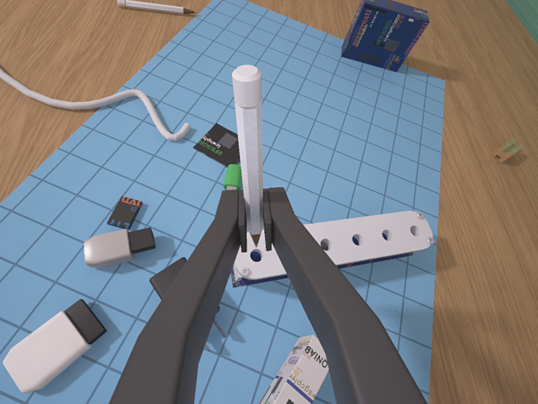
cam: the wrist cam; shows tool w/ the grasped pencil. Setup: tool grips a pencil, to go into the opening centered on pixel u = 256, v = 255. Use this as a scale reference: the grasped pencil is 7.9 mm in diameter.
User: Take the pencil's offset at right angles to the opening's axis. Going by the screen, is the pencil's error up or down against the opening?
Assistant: The error is down on the screen.
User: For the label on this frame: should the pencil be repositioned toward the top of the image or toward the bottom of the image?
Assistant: Top
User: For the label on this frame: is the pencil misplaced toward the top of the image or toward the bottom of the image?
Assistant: Bottom
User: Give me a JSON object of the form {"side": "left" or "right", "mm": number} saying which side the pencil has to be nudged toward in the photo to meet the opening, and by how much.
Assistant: {"side": "right", "mm": 7.4}
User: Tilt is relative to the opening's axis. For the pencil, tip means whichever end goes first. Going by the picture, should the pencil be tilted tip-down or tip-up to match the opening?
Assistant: tip-up
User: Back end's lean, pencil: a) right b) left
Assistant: b
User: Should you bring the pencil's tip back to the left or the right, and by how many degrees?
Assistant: The left, 11°
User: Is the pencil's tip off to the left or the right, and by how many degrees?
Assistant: The right, 11°
